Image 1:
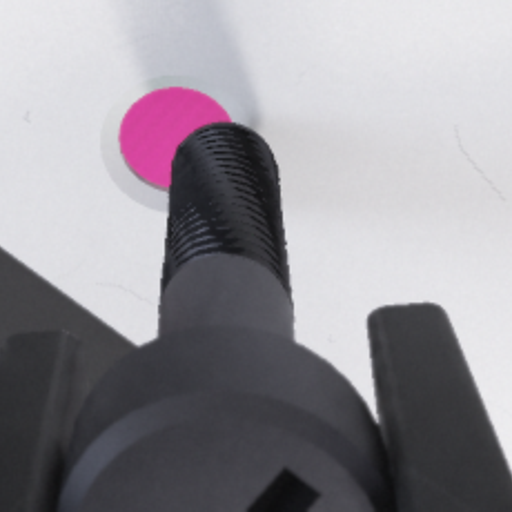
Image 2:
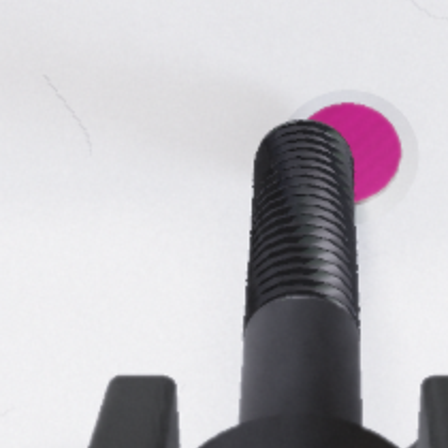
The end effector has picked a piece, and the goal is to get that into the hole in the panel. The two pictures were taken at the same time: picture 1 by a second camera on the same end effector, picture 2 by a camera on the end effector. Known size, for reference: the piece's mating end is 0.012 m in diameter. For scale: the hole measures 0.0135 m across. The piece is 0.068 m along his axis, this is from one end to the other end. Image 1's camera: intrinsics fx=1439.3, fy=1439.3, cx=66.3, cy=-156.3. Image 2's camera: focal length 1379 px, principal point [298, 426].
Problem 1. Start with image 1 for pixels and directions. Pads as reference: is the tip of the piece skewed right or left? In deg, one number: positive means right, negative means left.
-1
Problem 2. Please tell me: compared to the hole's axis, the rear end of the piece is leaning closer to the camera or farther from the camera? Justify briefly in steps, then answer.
If it were straight, the piece would be seen about 29° from end-on
It's seen about 21° from end-on
Its rear end leans 29 - 21 = 8° closer to the camera, so its tip points farther from the camera
So: closer
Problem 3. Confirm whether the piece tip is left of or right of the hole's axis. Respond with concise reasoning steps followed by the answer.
Tip at [224, 170], hole at [176, 145]
Gap along the axis ≈ 3.9 mm
Pushed straight in, it lands at [224, 153]
Its miss has a component of 47.6 px right
Scale that way ≈ 8.85 px/mm
Offset = 47.6 / 8.85 = 5.4 mm
So: right
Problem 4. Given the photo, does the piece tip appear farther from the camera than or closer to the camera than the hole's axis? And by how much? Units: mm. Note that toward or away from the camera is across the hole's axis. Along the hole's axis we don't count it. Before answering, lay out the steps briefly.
Image 1: tip at [224, 170], hole at [176, 145]
Image 2: tip at [304, 160], hole at [346, 159]
Let g be the gap along the axis, d the offset away from image 1's camera, and s the offset to the right in image 1
s ≈ 5.4 mm
In image 1 it looks 2.3 mm out along the axis: 0.47 g + 0.88 d - 0.03 s = 2.3
In image 2 it looks -0.3 mm out along the axis: 0.39 g - 0.9 d - 0.21 s = -0.3
Solving: g = 3.8 mm, d = 0.7 mm
So: farther, 0.7 mm
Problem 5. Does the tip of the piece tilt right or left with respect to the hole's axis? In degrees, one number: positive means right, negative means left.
0
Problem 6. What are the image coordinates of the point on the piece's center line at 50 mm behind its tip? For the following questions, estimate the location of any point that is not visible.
[226, 413]
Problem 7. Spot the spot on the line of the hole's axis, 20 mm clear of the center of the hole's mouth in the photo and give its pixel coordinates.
[172, 242]
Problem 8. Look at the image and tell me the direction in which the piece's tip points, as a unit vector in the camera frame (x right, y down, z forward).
[0.11, -0.15, 0.98]
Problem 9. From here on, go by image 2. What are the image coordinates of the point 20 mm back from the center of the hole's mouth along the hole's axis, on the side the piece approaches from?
[352, 232]
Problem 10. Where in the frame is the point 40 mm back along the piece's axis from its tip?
[301, 377]
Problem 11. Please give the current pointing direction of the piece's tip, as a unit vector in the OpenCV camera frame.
[0.01, -0.67, 0.74]
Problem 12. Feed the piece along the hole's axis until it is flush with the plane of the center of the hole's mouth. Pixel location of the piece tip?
[303, 148]
